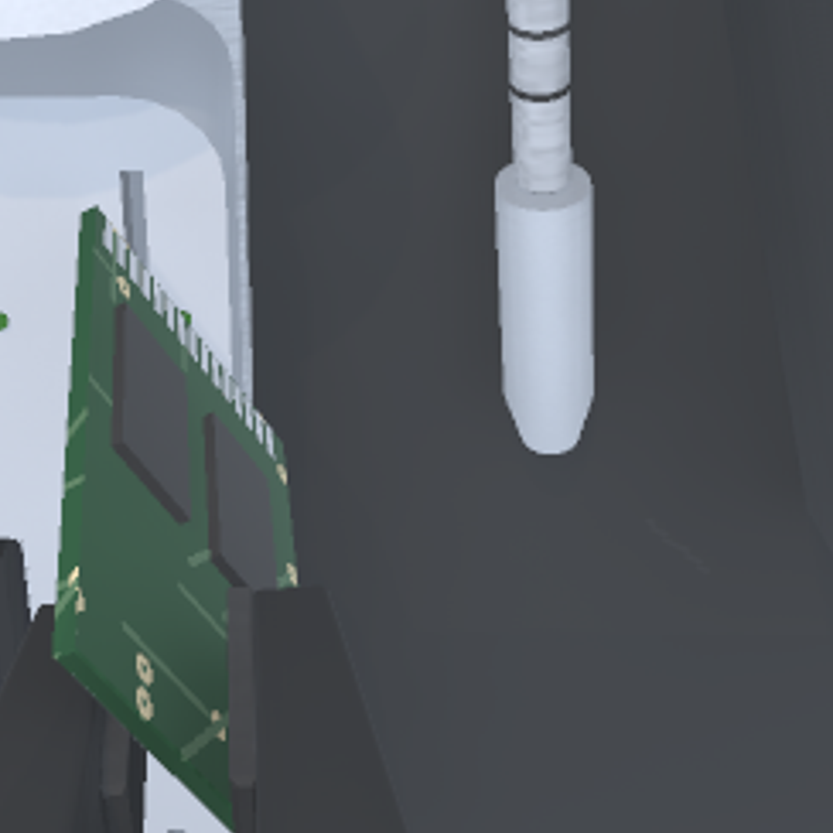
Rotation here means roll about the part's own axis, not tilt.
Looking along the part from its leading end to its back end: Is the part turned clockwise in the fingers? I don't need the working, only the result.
Yes

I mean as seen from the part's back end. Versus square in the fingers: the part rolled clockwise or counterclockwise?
Counterclockwise
